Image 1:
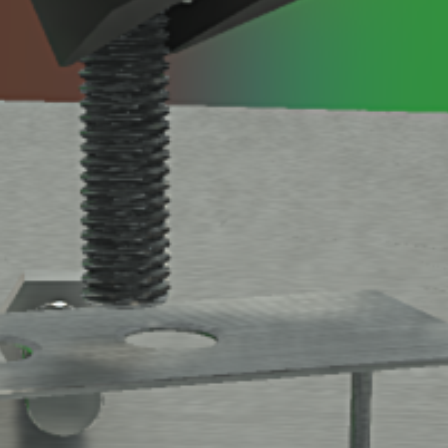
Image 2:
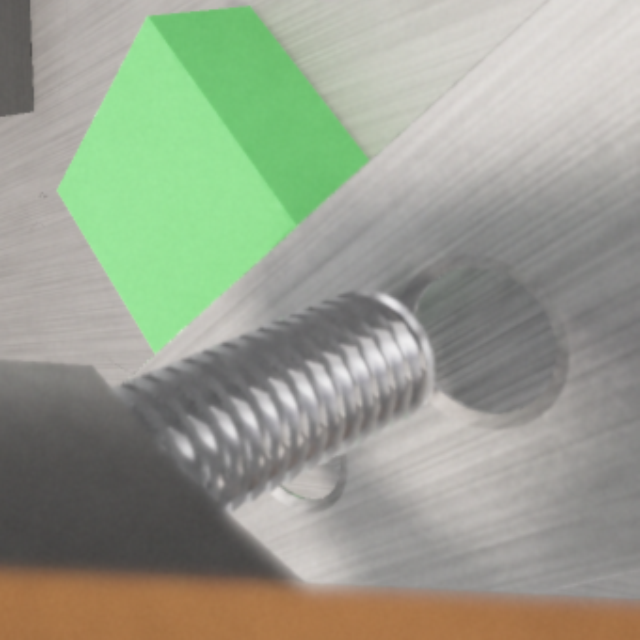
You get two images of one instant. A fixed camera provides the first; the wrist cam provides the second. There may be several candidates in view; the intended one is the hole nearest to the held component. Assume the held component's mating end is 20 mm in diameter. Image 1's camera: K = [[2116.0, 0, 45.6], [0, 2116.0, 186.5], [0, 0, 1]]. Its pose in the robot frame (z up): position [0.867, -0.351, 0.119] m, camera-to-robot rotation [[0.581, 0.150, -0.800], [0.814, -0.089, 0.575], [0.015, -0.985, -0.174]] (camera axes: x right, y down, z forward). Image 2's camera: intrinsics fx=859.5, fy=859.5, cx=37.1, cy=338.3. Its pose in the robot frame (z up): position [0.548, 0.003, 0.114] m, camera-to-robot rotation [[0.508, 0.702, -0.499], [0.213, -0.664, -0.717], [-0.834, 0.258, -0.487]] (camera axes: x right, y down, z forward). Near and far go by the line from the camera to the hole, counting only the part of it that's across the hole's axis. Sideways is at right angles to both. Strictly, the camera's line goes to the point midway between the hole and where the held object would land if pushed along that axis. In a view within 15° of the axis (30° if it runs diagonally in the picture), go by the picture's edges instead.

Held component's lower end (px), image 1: (126, 298)
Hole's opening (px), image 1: (170, 335)
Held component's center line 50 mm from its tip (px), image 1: (124, 70)
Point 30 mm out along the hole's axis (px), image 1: (174, 199)
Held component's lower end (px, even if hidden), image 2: (376, 353)
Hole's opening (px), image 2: (474, 343)
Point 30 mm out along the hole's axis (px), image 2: (326, 409)
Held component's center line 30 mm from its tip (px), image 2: (219, 426)
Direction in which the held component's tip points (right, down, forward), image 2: [0.84, -0.30, 0.46]
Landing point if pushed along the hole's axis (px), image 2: (410, 339)
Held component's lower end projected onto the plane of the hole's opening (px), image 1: (125, 332)
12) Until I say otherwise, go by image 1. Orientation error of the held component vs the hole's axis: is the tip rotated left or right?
Right
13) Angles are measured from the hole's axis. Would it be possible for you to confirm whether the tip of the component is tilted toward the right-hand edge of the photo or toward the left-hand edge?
It is tilted toward the right-hand edge.
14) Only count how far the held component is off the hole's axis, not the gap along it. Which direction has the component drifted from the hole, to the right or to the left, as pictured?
It has drifted to the left.
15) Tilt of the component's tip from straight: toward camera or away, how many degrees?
Away, 2.2°
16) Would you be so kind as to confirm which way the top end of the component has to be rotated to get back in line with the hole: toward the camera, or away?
Away
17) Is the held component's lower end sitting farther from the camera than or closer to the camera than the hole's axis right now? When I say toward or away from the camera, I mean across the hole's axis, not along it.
Farther
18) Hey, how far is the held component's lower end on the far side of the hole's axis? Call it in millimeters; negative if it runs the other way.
1
